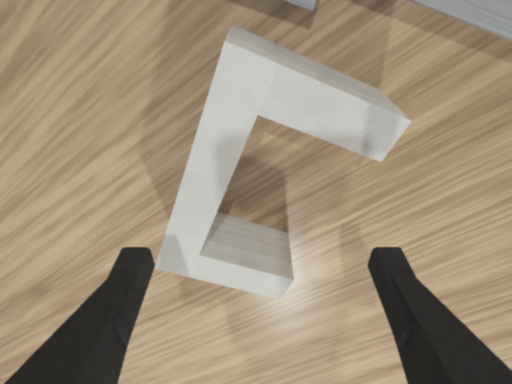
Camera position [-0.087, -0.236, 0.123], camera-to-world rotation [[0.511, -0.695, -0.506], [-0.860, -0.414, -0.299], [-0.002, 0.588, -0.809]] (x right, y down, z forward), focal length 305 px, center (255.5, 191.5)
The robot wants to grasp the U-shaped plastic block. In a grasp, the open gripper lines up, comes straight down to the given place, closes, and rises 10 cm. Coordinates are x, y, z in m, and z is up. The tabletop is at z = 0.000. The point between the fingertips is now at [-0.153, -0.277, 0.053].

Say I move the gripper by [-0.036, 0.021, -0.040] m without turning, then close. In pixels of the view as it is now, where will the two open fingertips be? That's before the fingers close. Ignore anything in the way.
[109, 221] and [259, 221]

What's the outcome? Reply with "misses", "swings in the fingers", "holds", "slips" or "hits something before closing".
holds

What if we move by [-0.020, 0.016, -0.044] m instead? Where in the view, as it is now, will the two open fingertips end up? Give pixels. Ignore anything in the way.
[131, 198] and [285, 197]
